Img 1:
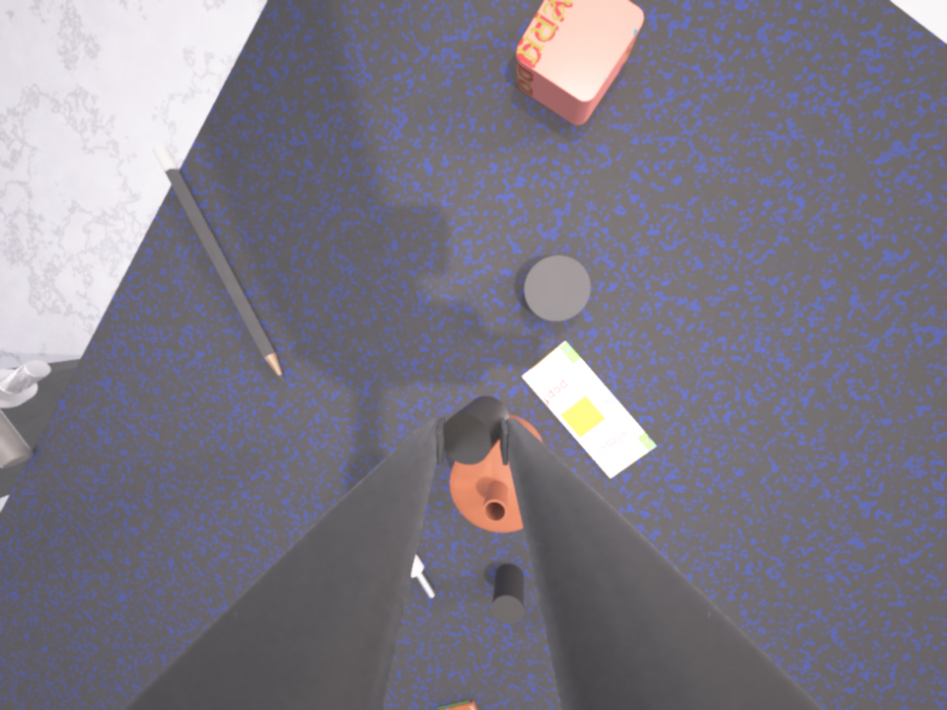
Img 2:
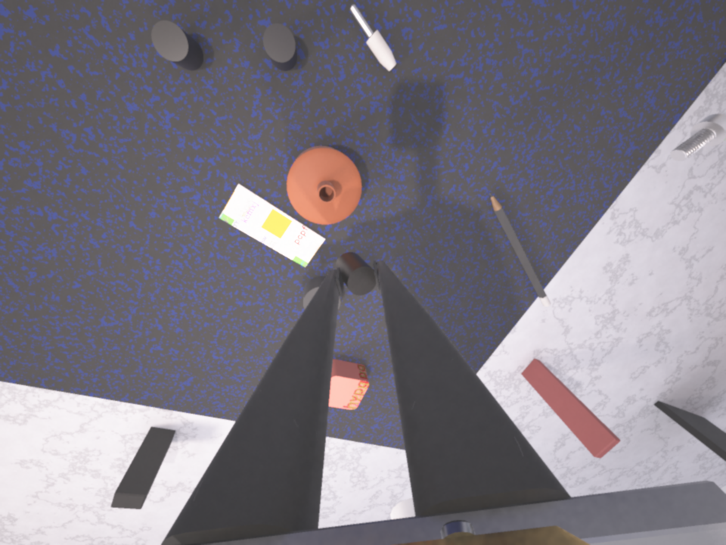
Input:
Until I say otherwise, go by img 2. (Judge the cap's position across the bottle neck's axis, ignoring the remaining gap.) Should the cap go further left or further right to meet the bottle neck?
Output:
left
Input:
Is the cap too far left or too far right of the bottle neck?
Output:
right
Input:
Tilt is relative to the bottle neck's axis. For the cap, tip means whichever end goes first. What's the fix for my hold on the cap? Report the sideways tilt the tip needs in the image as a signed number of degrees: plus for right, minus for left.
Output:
11.3°
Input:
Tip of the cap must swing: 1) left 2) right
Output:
2
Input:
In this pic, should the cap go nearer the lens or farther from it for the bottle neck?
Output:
Nearer
